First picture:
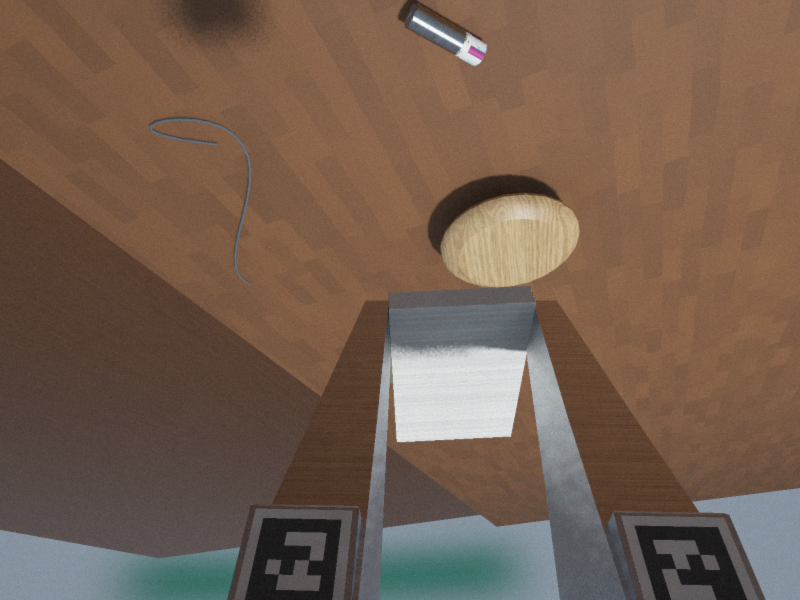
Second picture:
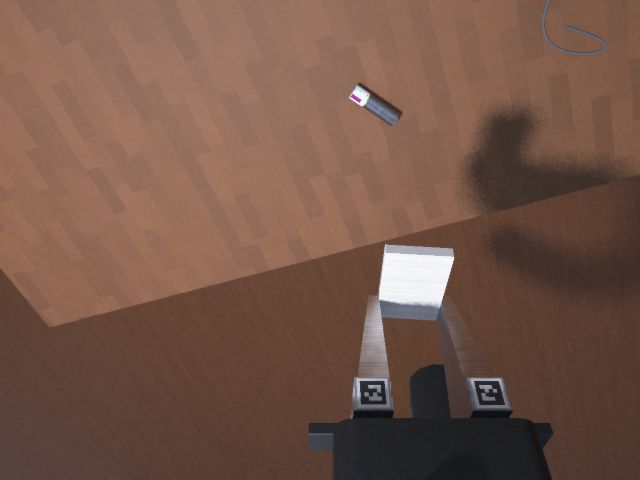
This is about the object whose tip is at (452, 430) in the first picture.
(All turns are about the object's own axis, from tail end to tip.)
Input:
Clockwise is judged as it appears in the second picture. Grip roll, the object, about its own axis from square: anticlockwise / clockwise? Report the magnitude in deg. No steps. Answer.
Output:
4° clockwise
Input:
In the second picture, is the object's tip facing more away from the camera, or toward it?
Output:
toward
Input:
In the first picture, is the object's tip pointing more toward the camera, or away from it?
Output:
away
